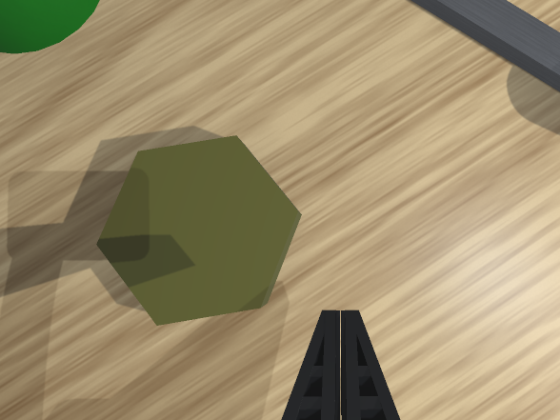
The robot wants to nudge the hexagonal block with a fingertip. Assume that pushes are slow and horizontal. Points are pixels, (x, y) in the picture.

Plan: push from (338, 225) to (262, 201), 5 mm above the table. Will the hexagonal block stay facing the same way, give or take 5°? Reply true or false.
false
